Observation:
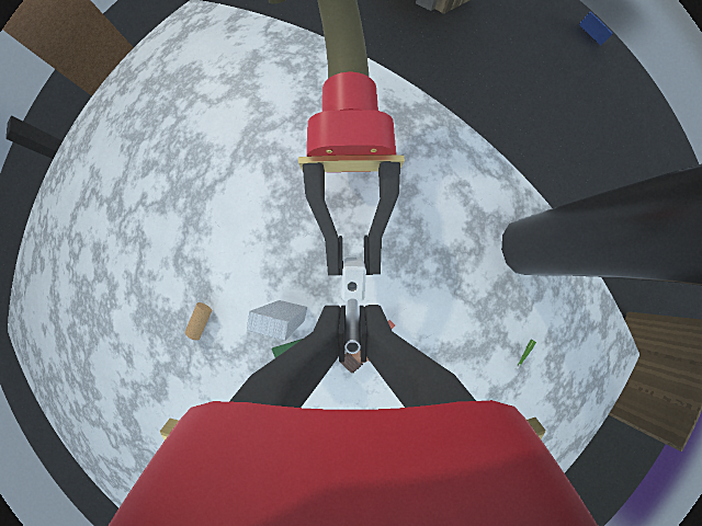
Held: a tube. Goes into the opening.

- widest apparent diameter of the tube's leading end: 11 px
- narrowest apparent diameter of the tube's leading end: 11 px
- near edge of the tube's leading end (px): (352, 298)
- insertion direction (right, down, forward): [0.00, -0.17, 0.98]
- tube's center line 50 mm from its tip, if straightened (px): (352, 341)
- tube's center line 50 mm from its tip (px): (352, 345)
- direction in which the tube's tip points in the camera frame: [0.00, -0.21, 0.98]
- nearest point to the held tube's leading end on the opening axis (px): (352, 299)
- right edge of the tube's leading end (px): (358, 303)
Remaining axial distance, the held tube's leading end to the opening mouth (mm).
Unclear from this far: probably 23 to 43 mm. A closer look would settle it.
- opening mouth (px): (352, 286)
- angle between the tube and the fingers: 0.0 deg
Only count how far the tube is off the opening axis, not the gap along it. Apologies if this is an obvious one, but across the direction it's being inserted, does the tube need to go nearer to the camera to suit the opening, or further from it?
nearer
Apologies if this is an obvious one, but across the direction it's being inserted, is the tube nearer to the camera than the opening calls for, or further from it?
further
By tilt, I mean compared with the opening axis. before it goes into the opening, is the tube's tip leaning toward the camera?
yes
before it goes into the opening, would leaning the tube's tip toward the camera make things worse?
yes
